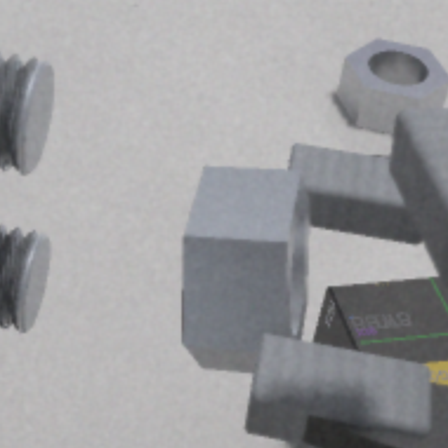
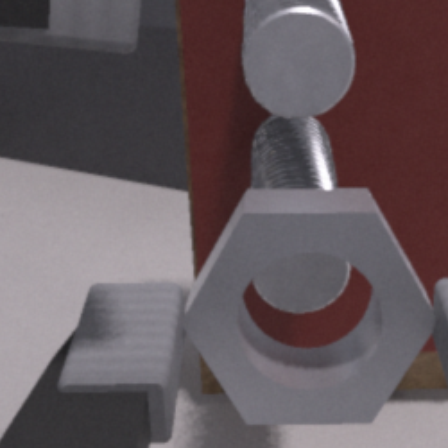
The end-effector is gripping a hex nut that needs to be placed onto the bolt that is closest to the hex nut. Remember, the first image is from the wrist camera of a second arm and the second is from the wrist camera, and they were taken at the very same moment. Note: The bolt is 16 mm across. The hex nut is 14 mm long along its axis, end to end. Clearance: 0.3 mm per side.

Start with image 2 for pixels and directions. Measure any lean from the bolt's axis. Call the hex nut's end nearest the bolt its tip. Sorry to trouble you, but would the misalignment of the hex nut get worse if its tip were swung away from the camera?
Yes
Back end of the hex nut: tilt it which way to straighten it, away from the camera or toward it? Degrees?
Away from the camera, 11°
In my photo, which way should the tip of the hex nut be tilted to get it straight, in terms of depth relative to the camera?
Toward the camera
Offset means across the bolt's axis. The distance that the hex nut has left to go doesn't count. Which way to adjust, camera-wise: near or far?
Far.
